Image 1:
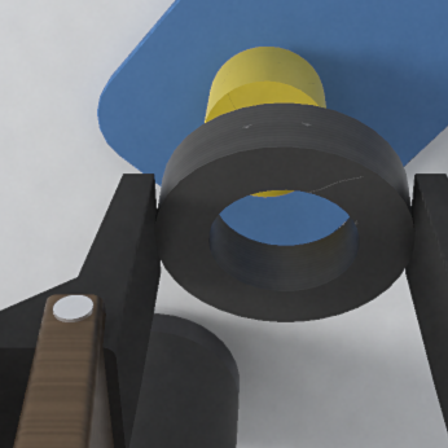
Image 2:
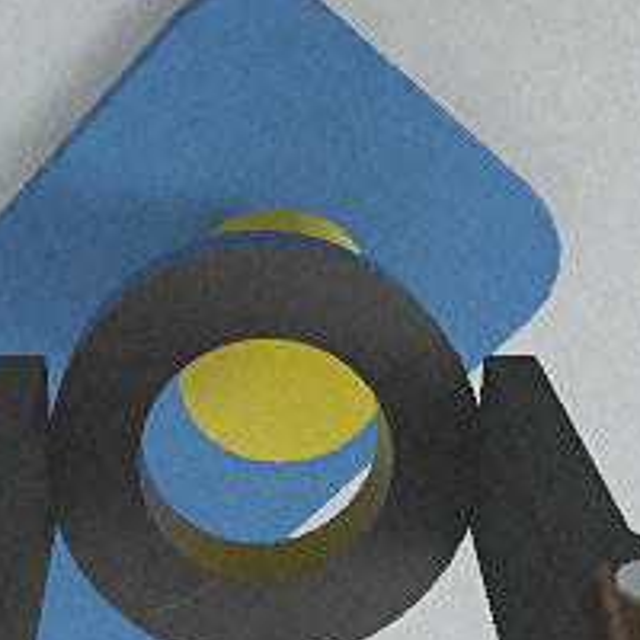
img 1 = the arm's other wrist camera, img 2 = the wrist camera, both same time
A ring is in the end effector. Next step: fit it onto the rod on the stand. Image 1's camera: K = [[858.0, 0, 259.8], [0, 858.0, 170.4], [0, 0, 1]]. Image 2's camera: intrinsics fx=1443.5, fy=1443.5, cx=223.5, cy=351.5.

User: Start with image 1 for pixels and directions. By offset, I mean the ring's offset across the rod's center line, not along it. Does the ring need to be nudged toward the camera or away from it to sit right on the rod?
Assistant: Toward it
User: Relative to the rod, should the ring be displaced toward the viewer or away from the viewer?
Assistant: Toward the viewer
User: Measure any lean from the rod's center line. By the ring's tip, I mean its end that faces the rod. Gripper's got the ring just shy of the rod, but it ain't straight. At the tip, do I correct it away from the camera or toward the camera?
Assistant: Away
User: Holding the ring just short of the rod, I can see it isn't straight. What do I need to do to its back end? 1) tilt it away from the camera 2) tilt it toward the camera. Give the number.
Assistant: 2
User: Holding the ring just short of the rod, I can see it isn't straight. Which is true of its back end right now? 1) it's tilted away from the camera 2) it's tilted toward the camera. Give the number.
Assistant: 1
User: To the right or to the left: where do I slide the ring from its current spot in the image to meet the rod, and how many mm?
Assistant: To the left, 3.2 mm
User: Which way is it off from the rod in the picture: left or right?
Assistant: Right
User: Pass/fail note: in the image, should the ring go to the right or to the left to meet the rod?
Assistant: To the left
